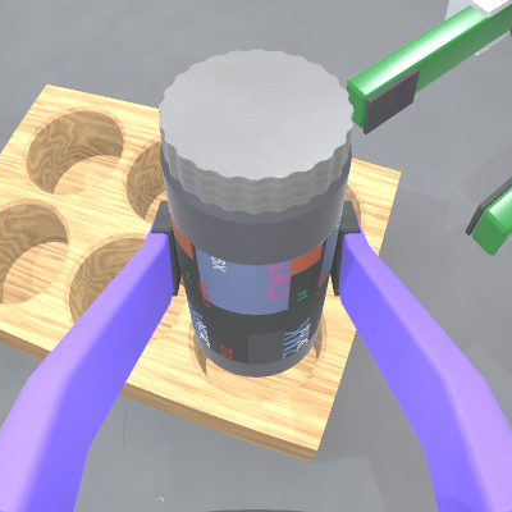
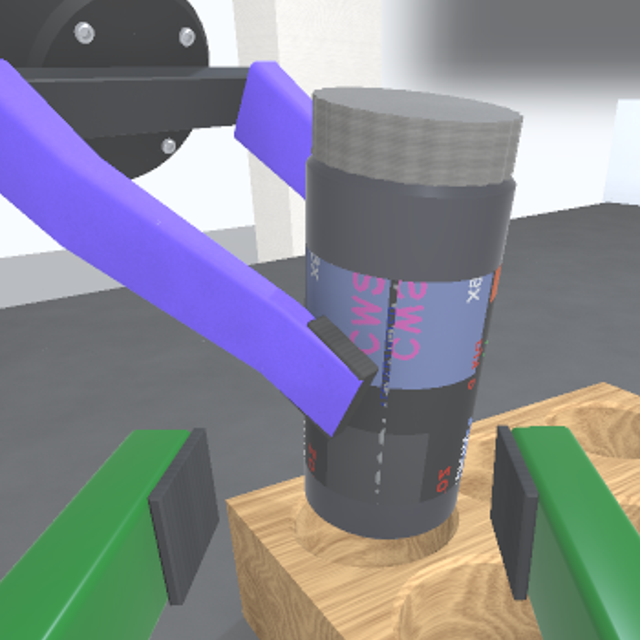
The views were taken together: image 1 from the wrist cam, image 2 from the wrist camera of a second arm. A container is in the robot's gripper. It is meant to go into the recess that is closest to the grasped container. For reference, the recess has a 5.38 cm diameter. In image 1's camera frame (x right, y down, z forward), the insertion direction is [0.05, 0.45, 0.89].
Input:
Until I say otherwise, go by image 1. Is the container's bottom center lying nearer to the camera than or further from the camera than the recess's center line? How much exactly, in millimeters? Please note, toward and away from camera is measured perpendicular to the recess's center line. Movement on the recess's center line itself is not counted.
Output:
further, 3 mm

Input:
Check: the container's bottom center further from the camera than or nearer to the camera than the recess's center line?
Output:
further

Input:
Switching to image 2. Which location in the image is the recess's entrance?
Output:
[374, 514]

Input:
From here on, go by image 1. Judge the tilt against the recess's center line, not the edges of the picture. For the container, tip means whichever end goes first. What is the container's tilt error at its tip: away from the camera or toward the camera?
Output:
The tip is off by 8° toward the camera.

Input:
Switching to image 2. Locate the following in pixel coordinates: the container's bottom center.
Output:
[380, 492]

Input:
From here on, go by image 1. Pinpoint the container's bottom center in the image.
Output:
[256, 320]

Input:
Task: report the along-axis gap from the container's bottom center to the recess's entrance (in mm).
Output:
10 mm

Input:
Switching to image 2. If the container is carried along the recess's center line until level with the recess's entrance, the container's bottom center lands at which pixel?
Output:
[381, 517]

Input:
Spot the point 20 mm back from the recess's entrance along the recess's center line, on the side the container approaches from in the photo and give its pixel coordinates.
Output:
[373, 463]

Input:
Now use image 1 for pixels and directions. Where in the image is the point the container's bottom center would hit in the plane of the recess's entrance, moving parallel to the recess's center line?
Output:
[257, 328]

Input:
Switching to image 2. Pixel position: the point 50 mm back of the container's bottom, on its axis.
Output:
[394, 353]

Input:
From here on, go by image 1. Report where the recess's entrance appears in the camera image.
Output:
[257, 335]

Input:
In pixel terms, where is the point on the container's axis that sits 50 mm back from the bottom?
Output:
[256, 250]

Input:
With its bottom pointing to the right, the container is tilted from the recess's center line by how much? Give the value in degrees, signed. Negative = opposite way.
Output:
-4

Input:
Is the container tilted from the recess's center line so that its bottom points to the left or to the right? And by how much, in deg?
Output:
left, 4°

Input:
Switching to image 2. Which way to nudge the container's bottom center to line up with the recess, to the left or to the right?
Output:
left

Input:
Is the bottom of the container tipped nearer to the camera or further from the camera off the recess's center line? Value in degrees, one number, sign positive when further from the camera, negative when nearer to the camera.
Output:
+7

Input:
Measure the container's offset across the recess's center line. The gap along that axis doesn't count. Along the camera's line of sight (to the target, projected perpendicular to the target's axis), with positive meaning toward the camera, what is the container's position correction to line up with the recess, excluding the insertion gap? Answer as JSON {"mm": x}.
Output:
{"mm": -2}

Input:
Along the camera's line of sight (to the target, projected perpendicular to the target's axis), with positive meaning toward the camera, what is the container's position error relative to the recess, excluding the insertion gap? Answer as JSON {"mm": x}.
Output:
{"mm": 2}
